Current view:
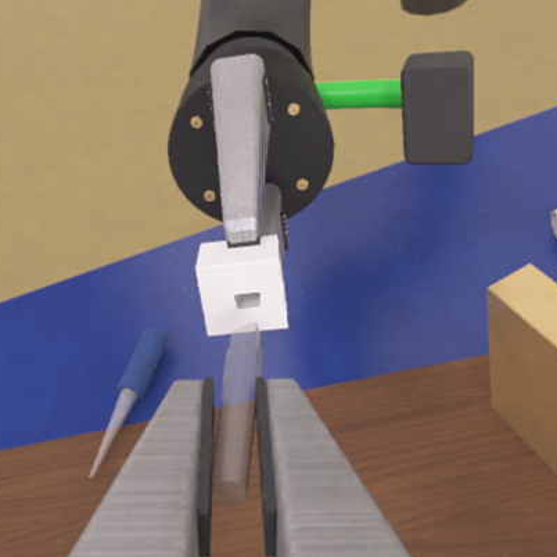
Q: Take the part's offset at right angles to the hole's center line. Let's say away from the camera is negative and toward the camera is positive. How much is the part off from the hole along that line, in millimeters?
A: +3.4 mm
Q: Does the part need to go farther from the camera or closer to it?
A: Farther from the camera, by 3.4 mm.
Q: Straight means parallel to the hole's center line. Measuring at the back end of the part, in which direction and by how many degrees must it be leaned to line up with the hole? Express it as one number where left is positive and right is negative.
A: -3°
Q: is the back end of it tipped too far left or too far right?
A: left
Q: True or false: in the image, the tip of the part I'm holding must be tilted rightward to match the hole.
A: False
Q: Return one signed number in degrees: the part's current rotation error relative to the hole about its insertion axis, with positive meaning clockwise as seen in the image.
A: -18
